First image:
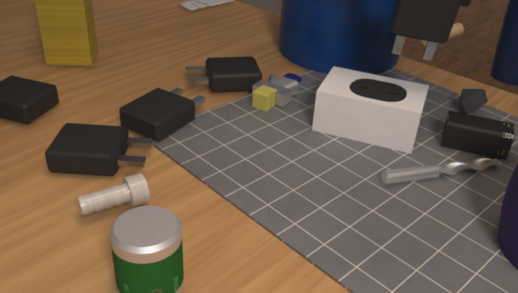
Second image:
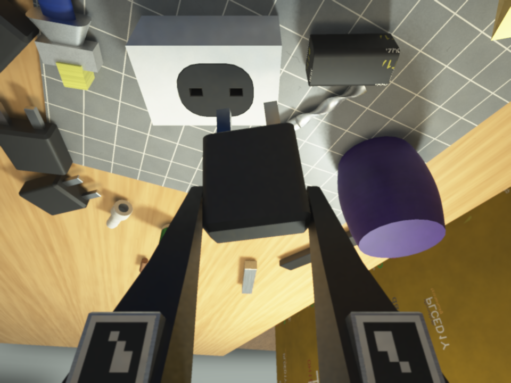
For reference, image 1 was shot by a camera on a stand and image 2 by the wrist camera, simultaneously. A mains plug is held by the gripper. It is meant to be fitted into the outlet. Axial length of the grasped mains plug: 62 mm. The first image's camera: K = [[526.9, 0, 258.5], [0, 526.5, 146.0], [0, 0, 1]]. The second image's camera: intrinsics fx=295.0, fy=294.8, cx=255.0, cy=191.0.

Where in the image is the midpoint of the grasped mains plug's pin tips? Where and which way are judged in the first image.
(411, 56)
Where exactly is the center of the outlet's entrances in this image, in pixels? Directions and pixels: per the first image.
(378, 89)
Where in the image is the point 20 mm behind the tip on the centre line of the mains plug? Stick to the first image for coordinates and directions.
(419, 31)
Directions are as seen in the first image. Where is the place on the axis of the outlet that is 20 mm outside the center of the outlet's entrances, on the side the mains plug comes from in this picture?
(382, 64)
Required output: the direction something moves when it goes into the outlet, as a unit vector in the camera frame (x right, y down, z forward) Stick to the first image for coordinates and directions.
[-0.05, 0.84, 0.54]
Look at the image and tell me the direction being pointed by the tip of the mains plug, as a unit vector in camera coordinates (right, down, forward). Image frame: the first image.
[-0.07, 0.73, 0.68]
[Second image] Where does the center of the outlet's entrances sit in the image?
(215, 92)
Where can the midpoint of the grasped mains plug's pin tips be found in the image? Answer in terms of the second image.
(246, 107)
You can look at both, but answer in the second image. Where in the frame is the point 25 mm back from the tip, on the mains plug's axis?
(250, 150)
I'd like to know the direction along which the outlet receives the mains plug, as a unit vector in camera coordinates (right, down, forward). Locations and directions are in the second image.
[0.00, -0.79, 0.61]
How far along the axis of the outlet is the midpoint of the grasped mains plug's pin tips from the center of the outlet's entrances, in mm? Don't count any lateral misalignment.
26.5 mm
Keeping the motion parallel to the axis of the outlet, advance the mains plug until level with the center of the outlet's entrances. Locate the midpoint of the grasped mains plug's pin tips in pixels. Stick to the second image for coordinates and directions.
(247, 75)
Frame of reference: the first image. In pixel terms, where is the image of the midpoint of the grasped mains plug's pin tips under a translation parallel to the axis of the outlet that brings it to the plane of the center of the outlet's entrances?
(404, 89)
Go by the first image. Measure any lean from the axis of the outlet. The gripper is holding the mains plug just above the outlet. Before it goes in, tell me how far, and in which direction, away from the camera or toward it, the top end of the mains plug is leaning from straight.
9 degrees, toward the camera
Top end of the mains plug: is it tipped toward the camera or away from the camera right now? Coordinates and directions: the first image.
toward
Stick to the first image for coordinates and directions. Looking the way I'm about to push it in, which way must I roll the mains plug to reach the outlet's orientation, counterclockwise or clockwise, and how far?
Clockwise, 8°.
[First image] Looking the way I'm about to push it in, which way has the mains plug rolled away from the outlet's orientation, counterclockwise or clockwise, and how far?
Counterclockwise, 8°.
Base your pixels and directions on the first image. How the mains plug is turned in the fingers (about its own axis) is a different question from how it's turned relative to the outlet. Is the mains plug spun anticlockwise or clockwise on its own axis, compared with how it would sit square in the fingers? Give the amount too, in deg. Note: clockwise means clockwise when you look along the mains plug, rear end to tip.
7° anticlockwise
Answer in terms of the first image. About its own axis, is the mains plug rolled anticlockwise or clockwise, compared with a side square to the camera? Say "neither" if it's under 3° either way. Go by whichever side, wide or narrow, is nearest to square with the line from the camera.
anticlockwise
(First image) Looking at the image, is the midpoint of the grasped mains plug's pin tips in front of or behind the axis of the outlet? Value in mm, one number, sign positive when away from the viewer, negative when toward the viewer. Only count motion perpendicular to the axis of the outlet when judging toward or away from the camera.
8.4
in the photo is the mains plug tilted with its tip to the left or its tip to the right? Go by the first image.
left
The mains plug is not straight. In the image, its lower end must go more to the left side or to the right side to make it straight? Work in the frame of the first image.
right
